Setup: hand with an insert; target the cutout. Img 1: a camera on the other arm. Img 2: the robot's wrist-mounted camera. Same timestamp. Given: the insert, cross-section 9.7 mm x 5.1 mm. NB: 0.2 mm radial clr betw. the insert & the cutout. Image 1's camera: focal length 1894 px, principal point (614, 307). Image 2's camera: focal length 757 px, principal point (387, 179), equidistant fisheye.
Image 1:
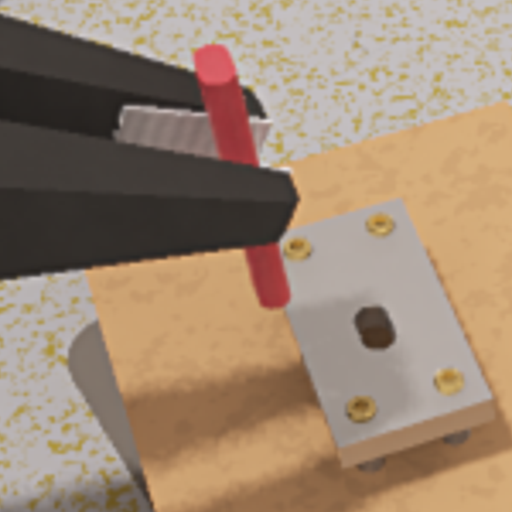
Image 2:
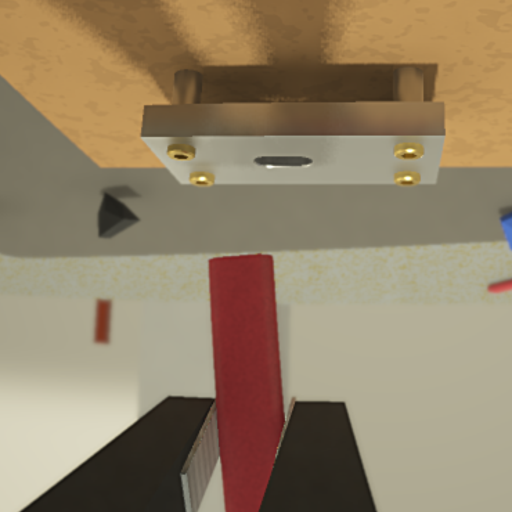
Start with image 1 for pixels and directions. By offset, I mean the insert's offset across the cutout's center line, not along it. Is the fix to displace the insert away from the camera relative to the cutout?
Yes
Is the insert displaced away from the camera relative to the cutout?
No
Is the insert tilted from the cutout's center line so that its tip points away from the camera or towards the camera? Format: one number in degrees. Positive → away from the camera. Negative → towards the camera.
-5
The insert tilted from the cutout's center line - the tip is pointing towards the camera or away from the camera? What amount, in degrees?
towards, 5 degrees
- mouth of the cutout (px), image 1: (374, 326)
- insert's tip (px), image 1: (271, 288)
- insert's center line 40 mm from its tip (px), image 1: (219, 82)
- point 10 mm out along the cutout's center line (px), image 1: (367, 286)
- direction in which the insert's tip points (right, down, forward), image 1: [0.06, 0.71, 0.70]
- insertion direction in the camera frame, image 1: [0.01, 0.65, 0.76]
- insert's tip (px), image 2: (240, 258)
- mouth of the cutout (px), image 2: (283, 161)
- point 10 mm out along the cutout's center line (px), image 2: (281, 218)
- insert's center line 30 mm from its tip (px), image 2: (255, 467)
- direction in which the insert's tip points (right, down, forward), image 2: [-0.10, -0.95, 0.30]
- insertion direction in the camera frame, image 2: [0.00, -0.96, 0.30]
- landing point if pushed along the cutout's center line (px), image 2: (247, 129)
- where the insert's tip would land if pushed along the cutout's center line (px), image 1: (290, 369)
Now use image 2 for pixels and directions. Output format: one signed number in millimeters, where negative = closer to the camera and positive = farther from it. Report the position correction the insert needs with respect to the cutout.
15
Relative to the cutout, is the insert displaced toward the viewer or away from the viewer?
Toward the viewer
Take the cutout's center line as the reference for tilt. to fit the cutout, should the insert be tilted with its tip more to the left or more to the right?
right
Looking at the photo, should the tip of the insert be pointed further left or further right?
It should be pointed further right.
